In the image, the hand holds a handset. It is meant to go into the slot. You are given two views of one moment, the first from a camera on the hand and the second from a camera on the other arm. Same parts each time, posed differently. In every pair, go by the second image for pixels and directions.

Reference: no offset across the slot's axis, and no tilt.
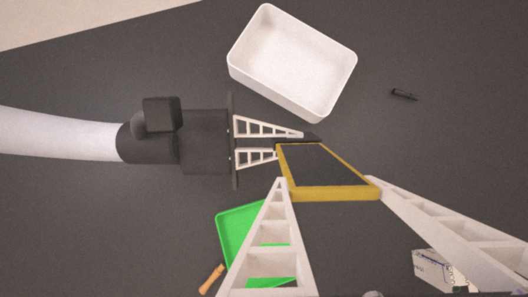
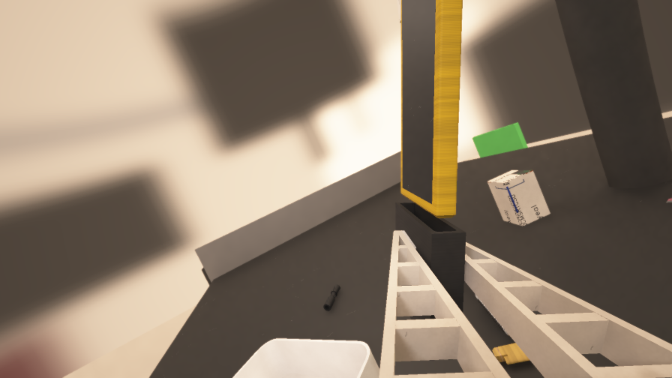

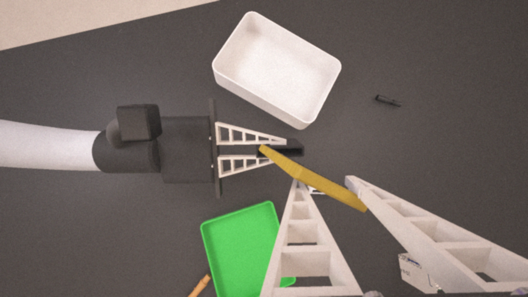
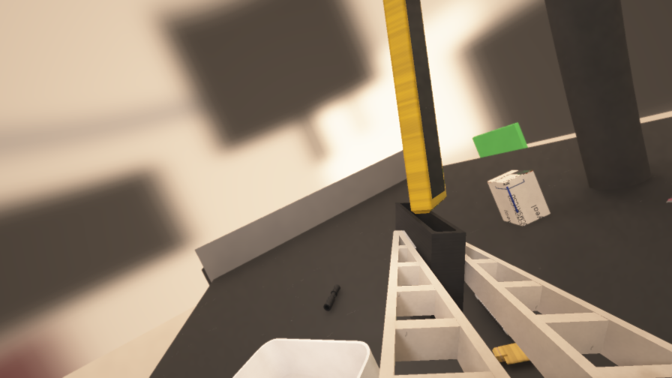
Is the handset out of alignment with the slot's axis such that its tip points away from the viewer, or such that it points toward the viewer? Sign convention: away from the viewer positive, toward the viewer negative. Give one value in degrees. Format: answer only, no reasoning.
-6
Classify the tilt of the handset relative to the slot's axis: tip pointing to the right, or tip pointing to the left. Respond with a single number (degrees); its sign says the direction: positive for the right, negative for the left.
+8
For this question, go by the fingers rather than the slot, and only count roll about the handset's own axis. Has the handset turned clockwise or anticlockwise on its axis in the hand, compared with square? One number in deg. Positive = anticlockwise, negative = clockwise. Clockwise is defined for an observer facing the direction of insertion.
-29
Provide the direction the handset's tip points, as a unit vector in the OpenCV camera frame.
[0.13, 0.99, 0.01]
